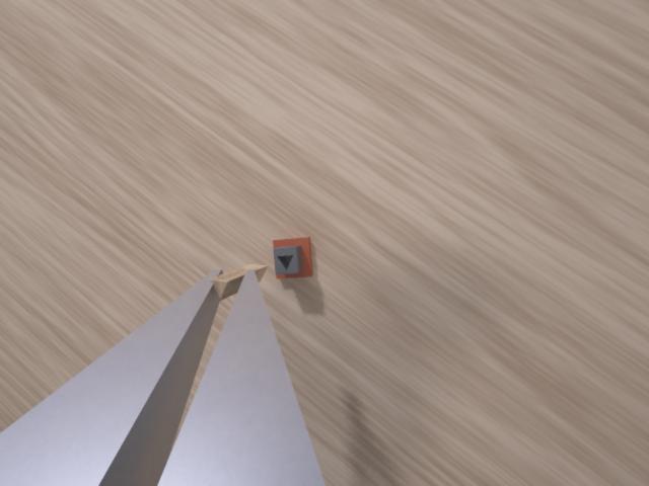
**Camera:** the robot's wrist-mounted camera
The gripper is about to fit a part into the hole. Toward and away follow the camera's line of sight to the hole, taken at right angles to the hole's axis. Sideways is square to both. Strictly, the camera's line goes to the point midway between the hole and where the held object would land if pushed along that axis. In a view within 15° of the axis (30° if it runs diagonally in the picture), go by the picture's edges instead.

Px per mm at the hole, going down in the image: 1.7
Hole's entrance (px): (285, 260)
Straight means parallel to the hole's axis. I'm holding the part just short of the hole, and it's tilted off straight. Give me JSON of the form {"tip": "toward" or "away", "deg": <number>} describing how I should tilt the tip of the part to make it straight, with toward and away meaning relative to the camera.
{"tip": "away", "deg": 11}
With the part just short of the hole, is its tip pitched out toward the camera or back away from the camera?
Out toward the camera
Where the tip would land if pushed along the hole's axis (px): (283, 261)
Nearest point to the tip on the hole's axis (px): (262, 269)
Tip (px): (260, 270)
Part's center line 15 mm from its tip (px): (239, 278)
